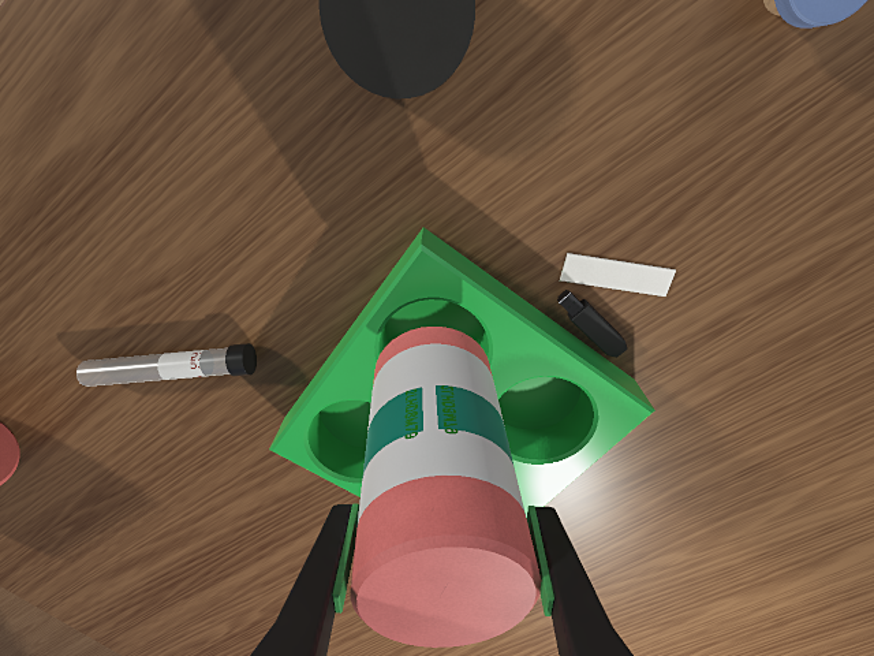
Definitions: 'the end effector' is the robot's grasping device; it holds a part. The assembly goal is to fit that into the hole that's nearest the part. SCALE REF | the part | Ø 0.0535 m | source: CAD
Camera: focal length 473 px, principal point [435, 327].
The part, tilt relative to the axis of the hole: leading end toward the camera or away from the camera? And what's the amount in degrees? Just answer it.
5° toward

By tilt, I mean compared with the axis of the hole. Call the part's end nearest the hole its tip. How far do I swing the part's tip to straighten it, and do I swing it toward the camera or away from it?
5°, away from the camera

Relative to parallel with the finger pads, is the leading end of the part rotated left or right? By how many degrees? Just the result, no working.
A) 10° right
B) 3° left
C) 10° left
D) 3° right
B

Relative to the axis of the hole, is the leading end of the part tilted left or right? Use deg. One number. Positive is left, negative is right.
+3

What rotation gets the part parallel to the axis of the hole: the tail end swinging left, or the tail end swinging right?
Left

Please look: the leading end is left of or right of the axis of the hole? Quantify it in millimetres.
0.1 mm left

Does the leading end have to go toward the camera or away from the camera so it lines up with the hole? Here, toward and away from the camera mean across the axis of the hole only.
Away

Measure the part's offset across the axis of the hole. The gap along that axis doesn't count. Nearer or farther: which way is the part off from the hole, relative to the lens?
Nearer

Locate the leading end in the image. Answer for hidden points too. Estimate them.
[432, 373]

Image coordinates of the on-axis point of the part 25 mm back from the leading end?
[434, 408]

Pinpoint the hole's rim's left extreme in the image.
[378, 349]

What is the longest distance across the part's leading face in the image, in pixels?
106

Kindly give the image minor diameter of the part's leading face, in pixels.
85

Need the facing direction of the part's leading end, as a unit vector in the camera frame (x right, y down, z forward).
[-0.04, -0.52, 0.85]

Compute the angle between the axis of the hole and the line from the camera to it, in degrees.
29

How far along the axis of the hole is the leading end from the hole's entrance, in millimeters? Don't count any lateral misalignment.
23.3 mm

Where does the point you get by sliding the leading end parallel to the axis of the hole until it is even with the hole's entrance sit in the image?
[433, 349]
